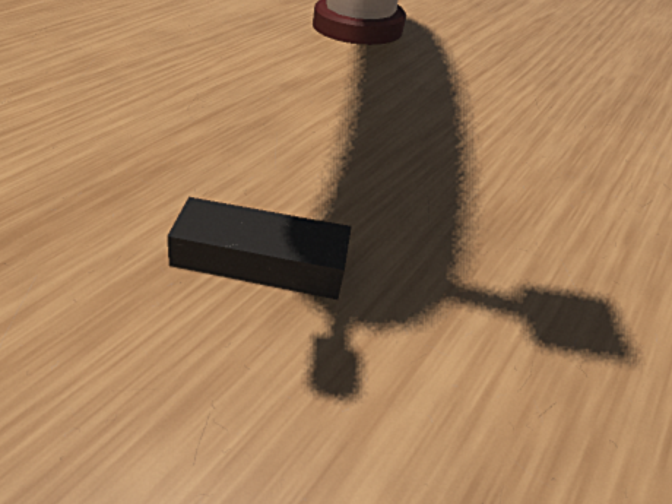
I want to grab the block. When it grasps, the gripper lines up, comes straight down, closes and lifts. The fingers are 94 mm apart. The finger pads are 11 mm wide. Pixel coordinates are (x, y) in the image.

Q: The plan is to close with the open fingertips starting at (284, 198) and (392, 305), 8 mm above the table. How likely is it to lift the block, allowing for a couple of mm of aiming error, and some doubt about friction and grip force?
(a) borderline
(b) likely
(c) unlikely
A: c
